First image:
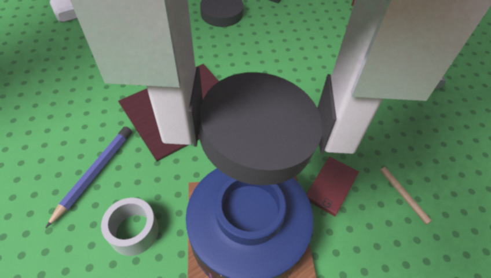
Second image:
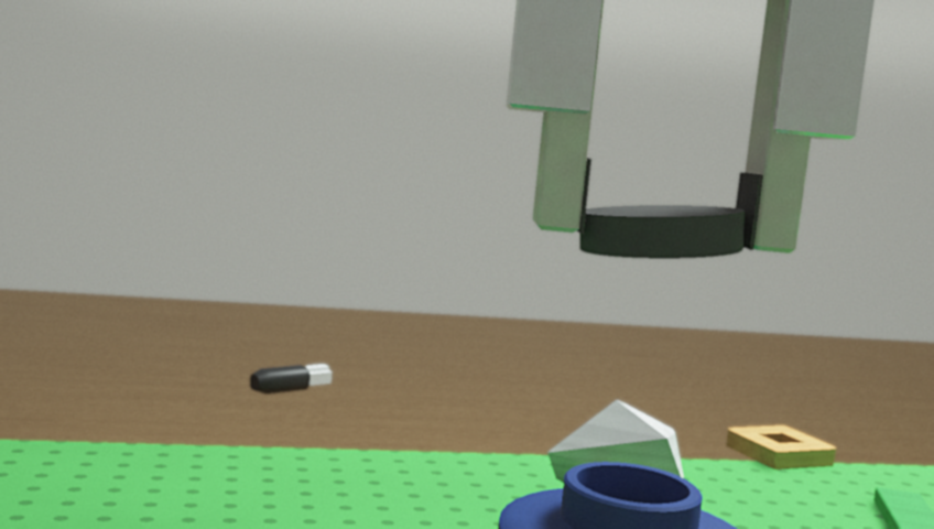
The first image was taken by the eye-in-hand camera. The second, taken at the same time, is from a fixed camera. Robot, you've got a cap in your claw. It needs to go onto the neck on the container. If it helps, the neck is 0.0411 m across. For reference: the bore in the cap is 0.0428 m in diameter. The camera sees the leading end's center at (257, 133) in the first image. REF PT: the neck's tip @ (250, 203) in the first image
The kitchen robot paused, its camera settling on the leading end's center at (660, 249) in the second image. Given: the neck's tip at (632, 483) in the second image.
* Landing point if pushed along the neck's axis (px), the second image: (632, 481)
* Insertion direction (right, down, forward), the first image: [-0.03, 0.58, 0.81]
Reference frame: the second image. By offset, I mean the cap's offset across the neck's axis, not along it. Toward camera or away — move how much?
2.3 mm toward the camera.
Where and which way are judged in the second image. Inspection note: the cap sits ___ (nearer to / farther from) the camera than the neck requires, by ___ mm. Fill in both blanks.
Farther from, 2.3 mm
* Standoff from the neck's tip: 70.1 mm
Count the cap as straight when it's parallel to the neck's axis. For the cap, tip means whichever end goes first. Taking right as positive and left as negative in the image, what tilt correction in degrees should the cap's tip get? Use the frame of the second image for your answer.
-6°
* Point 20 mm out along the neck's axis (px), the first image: (252, 186)
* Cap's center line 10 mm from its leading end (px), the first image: (261, 118)
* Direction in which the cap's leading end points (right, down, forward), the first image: [-0.14, 0.57, 0.81]
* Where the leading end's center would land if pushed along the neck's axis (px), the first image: (250, 206)
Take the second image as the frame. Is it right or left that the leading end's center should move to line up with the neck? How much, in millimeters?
0.1 mm right
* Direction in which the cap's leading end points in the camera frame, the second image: [0.02, 0.99, 0.12]
